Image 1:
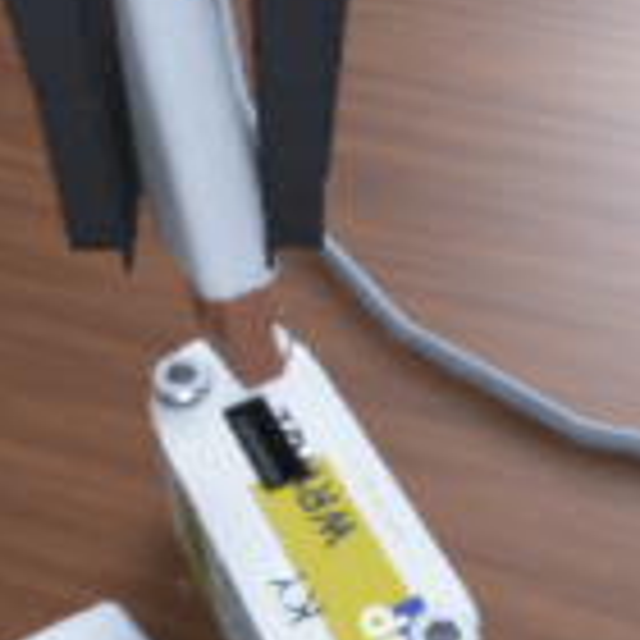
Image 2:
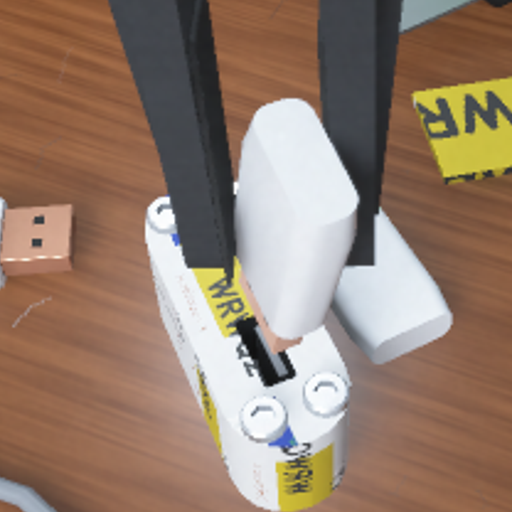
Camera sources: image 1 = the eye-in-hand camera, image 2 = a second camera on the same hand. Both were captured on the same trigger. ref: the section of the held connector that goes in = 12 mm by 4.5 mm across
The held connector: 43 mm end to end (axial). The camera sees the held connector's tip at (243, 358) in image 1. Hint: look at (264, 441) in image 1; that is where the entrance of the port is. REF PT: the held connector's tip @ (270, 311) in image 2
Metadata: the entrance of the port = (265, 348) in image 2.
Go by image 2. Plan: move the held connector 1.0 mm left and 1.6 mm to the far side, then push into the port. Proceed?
No. Tilt the held connector's back end 6.2 deg left and 14.0 deg to the far side, pivoting on its leading end. Then make that move, and slide it straight in.
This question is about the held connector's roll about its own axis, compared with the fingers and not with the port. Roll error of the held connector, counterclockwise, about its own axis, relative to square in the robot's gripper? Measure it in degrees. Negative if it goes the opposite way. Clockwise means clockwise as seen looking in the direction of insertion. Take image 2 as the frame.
25.9
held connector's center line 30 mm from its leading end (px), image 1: (173, 91)
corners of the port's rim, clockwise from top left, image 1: (218, 409), (262, 392), (312, 475), (266, 494)
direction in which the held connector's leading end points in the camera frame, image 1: [0.19, 0.87, 0.46]
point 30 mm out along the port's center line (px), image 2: (255, 219)
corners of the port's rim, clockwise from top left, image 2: (233, 322), (265, 311), (298, 376), (265, 388)
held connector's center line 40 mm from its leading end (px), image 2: (301, 174)
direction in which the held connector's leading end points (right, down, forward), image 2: [-0.17, 0.44, 0.88]
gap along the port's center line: 11.6 mm
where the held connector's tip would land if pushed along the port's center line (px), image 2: (273, 357)
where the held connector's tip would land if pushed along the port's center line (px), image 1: (253, 431)
